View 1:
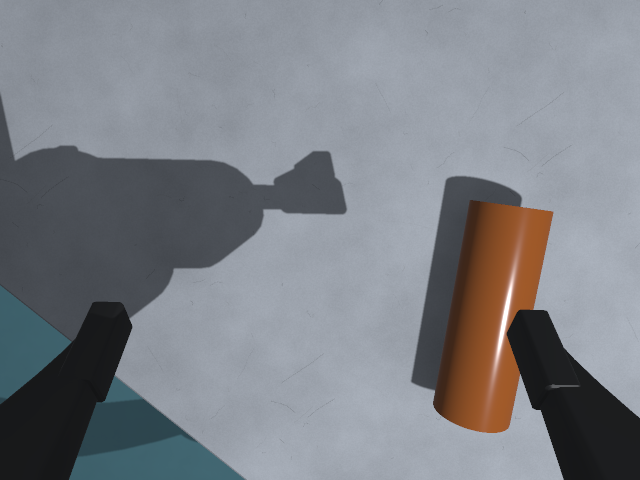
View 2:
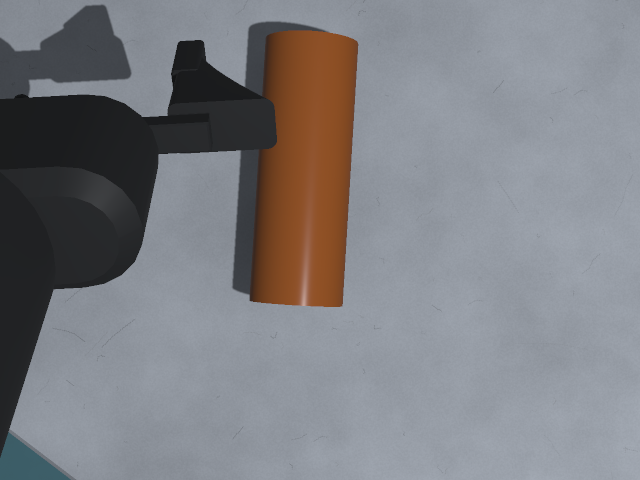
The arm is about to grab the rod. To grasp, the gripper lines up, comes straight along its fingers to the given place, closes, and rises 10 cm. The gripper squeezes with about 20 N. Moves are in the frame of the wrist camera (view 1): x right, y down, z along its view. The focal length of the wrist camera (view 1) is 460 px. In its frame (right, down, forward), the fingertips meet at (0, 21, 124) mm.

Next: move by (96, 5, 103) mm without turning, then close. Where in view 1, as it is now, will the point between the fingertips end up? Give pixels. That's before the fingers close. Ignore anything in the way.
(514, 292)

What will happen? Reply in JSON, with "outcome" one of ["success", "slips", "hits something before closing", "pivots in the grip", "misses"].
{"outcome": "success"}
